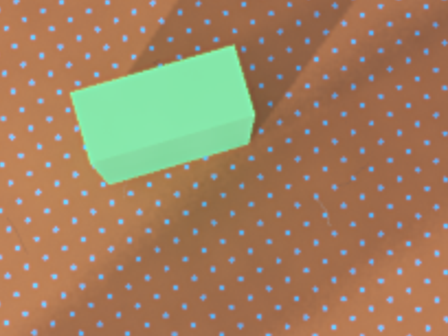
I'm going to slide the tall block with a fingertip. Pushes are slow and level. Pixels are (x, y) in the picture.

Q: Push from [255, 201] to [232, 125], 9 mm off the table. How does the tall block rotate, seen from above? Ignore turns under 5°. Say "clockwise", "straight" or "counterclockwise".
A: counterclockwise
